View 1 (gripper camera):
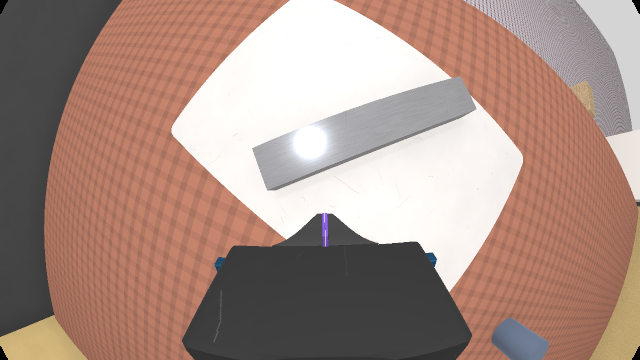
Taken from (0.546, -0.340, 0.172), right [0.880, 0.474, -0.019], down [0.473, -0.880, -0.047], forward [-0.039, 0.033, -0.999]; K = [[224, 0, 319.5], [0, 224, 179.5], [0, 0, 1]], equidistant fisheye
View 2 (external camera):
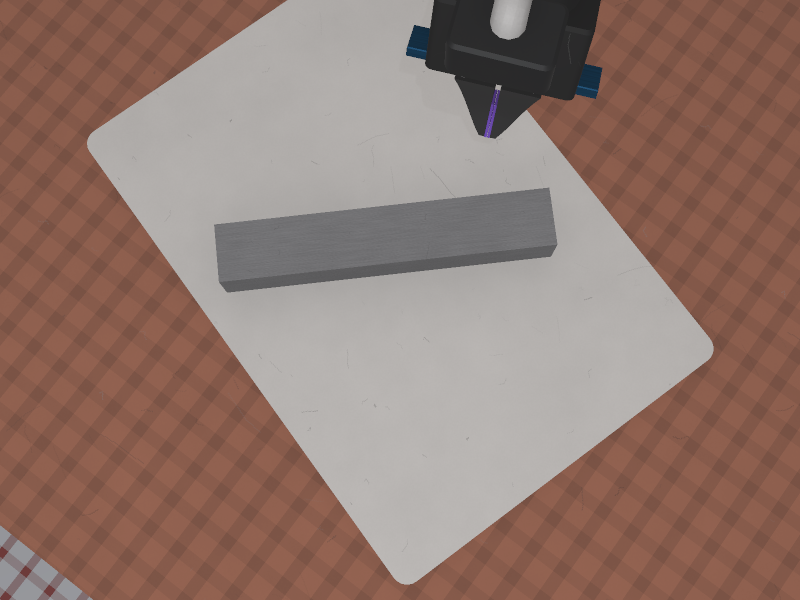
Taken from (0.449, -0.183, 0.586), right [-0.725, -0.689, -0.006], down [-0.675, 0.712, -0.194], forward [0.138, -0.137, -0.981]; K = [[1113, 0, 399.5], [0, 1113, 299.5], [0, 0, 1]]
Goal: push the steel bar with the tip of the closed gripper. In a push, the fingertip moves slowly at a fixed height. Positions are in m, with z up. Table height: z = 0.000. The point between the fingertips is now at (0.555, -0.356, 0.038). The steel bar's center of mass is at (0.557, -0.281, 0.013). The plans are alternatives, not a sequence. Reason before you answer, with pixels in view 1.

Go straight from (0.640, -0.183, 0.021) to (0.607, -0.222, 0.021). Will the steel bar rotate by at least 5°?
Center of mass: (375, 127)
Path: (492, 86) to (457, 97)
The line of the push goes through the center of mass.
That leaves almost no lever to turn it.
Answer: No.

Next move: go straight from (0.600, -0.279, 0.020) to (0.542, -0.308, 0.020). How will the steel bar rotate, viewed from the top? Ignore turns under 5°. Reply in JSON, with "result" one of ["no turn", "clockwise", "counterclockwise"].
Center of mass: (375, 127)
Path: (428, 152) to (341, 146)
Looking along the push, its line passes 0.017 m left of the center of mass.
Pushing on the left turns it clockwise.
Answer: {"result": "clockwise"}
